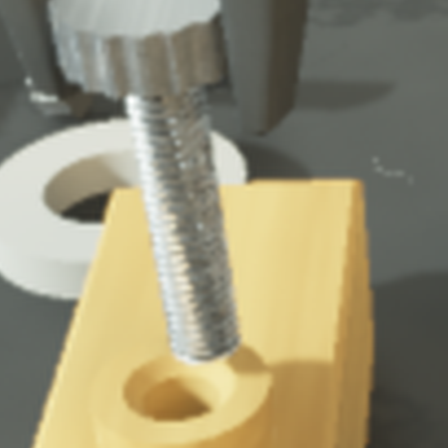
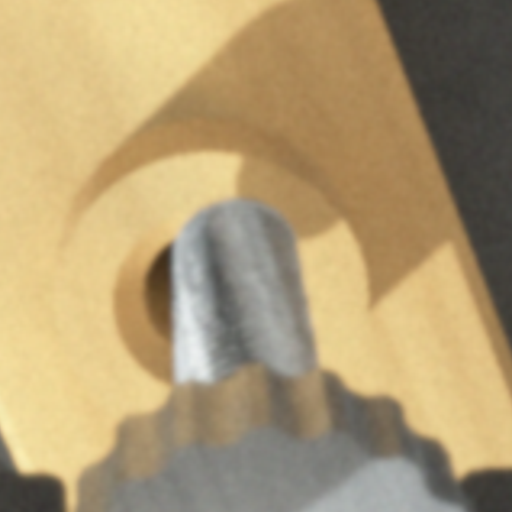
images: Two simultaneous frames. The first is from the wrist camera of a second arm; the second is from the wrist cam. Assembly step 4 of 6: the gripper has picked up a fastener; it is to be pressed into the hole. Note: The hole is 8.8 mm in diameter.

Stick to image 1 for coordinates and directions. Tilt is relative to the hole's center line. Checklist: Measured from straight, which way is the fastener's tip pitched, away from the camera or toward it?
The tip is pitched 2° away from the camera.
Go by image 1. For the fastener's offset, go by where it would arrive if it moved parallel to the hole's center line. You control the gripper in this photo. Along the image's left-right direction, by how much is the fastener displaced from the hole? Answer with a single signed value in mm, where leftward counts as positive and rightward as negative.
-4 mm
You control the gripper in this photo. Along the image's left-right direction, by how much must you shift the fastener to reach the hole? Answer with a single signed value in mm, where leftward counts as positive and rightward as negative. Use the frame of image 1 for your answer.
+4 mm
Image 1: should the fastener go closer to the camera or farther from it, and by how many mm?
closer to the camera, 3 mm
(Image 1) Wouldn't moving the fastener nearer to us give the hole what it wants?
Yes
